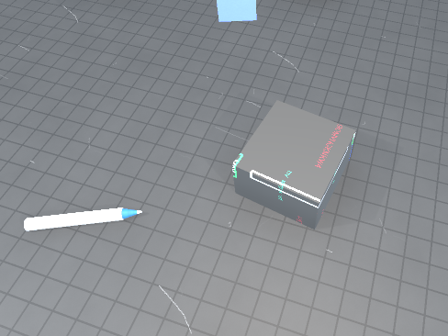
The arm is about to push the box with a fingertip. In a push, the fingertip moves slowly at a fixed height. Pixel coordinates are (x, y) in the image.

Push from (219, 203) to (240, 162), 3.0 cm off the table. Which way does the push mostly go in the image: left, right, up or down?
up

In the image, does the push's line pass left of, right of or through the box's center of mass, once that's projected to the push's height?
Left of it

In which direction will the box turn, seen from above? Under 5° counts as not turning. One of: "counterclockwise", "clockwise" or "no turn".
clockwise
